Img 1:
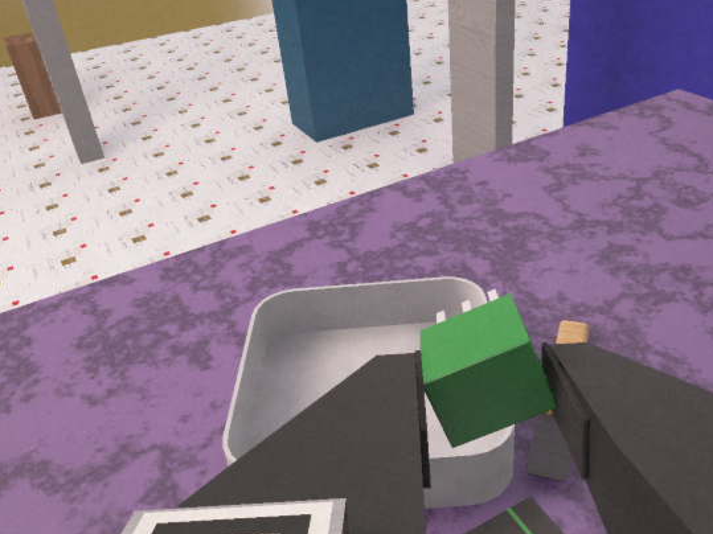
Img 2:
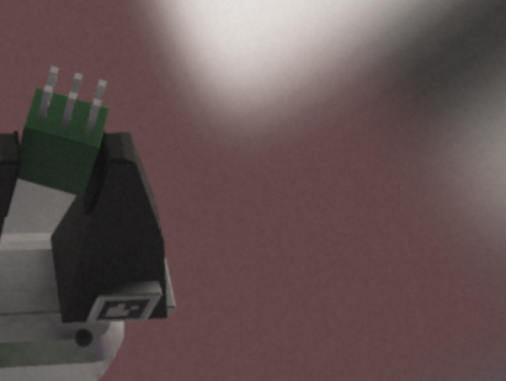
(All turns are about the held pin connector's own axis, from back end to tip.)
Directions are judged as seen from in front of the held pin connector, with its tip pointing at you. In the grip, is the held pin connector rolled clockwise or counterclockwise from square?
clockwise

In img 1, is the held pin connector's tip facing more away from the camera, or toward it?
away

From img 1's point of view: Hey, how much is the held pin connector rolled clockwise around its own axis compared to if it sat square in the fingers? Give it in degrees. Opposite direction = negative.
-21

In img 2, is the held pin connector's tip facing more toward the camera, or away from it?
toward
